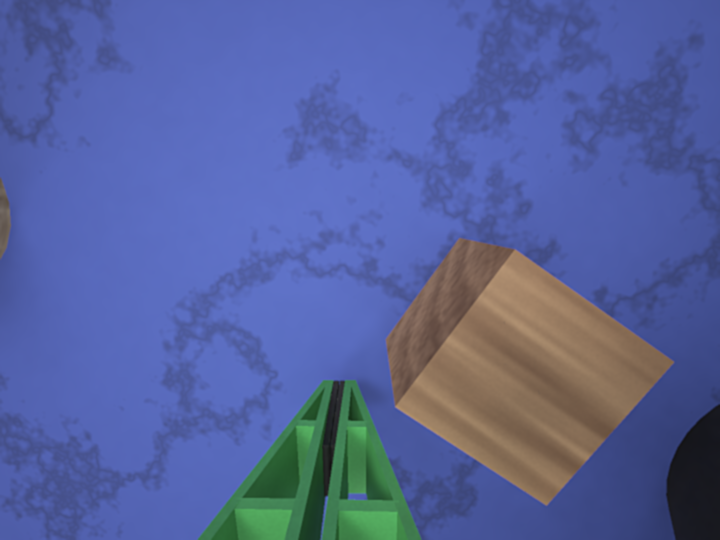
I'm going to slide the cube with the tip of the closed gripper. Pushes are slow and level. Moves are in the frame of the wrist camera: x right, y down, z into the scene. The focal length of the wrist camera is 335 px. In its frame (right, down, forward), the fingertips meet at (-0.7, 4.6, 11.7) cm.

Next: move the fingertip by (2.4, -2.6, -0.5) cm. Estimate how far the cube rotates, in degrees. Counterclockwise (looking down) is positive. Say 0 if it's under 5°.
-26

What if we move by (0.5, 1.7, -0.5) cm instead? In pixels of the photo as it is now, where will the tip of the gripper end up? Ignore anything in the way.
(353, 459)

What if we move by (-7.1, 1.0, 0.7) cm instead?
(150, 419)
